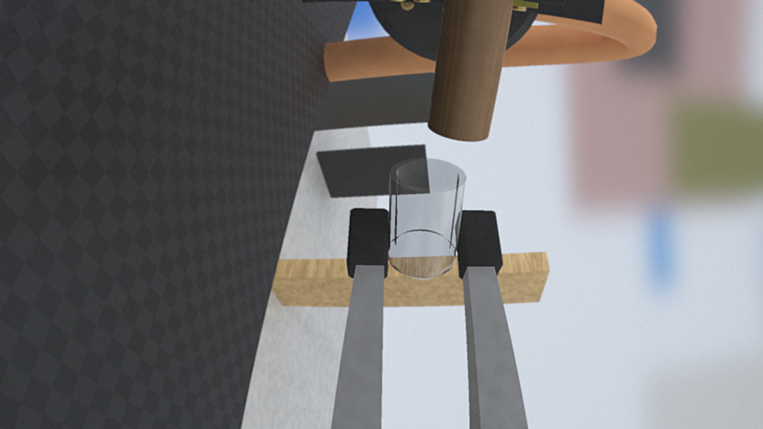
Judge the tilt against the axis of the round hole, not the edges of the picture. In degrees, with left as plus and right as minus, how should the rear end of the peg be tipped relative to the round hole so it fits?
+4°
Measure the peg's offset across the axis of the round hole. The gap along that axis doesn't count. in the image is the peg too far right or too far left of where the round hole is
too far right
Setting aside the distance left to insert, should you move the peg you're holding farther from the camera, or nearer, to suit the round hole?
Nearer
